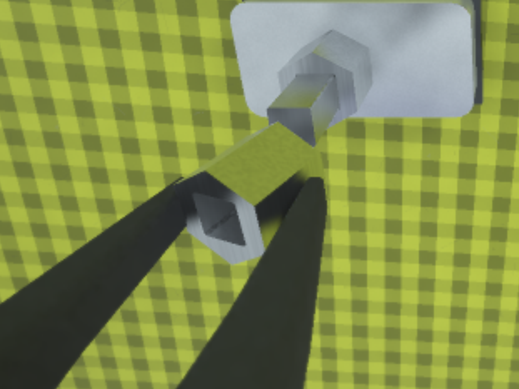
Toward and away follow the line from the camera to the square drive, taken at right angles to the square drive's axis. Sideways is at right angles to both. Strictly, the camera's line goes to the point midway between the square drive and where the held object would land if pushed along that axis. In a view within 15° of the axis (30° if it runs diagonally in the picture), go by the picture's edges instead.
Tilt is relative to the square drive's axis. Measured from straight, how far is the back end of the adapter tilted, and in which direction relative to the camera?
16°, away from the camera
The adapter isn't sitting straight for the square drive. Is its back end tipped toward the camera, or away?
Away
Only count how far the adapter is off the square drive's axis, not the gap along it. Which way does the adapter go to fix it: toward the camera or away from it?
Toward the camera, 1.7 mm.
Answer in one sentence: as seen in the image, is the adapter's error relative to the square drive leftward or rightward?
Its error is rightward.
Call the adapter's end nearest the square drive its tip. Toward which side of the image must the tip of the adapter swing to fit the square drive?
Left
